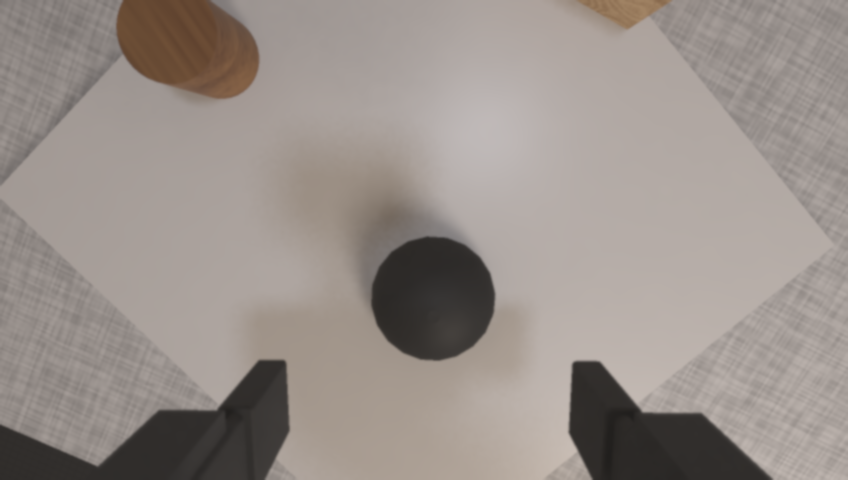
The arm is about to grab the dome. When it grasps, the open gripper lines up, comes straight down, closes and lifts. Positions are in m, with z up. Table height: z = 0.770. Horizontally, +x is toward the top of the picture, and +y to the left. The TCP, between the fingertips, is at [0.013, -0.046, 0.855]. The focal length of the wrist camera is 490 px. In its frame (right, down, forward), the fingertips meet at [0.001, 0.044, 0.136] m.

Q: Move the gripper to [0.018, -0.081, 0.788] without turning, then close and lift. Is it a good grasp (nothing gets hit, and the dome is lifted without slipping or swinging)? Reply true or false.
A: false

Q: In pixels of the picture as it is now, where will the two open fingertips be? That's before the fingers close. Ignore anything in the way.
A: [418, 306] and [608, 307]

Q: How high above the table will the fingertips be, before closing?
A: 0.018 m

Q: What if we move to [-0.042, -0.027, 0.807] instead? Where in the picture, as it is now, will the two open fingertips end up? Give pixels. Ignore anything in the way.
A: [283, 468] and [481, 469]

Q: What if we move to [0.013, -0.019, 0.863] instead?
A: [181, 410] and [477, 411]

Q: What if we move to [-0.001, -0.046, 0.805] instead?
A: [327, 367] and [530, 368]

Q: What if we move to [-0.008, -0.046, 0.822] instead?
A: [318, 406] and [539, 407]

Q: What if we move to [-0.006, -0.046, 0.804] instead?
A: [328, 377] and [529, 378]

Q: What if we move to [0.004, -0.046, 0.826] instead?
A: [314, 381] and [544, 382]

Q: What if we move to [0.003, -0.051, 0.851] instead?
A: [313, 419] and [583, 421]

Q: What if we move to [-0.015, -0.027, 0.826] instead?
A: [262, 430] and [486, 431]
